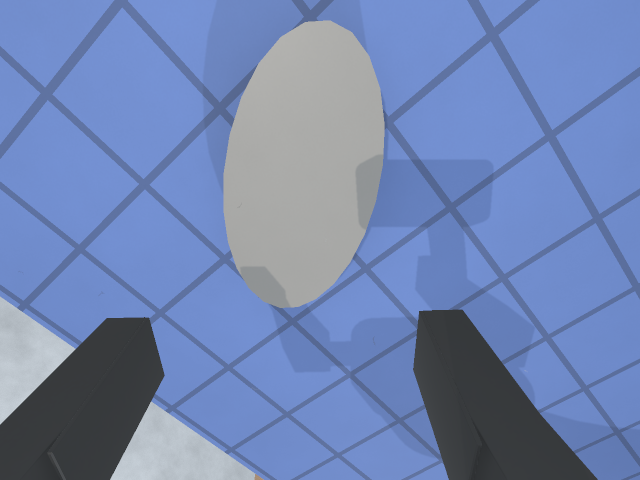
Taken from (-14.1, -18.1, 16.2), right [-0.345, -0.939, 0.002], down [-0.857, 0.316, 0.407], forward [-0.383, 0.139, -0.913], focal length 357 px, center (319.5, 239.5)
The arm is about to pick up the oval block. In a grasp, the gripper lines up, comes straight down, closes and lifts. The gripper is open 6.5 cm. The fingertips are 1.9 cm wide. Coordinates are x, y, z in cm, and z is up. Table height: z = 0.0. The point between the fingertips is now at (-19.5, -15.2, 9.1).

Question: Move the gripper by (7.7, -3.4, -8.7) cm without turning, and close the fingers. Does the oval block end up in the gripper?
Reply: No.

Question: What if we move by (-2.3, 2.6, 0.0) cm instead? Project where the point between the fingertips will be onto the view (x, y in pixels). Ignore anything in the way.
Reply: (233, 429)

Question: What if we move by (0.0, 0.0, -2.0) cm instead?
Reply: (291, 300)
